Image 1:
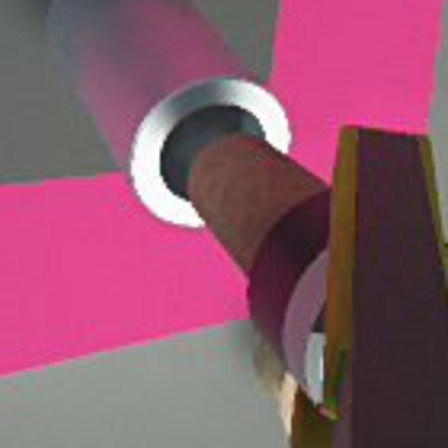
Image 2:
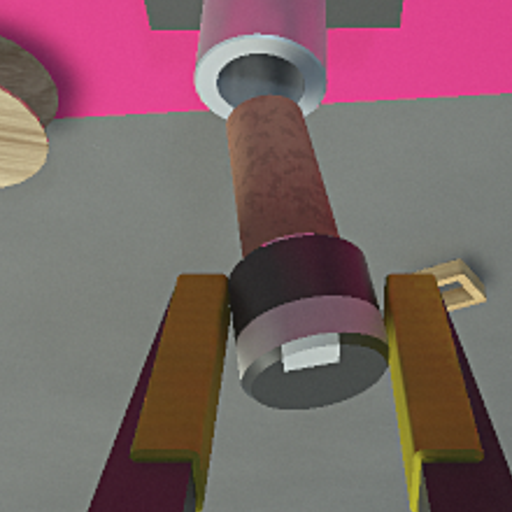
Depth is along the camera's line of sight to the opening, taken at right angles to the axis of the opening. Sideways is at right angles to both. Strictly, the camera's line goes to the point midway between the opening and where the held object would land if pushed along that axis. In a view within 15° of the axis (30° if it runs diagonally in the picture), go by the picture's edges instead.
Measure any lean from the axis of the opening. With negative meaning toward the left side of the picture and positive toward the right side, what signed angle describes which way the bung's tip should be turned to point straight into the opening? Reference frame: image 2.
+10°
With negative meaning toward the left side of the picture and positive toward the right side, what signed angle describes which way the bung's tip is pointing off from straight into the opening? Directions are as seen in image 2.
-10°
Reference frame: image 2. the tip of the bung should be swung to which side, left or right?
right
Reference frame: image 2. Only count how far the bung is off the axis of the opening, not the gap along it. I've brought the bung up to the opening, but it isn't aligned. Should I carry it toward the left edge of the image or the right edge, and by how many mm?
The left edge, 1 mm
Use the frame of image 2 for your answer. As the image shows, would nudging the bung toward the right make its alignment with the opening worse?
Yes
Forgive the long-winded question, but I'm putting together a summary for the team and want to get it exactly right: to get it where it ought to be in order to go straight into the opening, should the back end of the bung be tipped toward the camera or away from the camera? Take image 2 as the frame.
Away
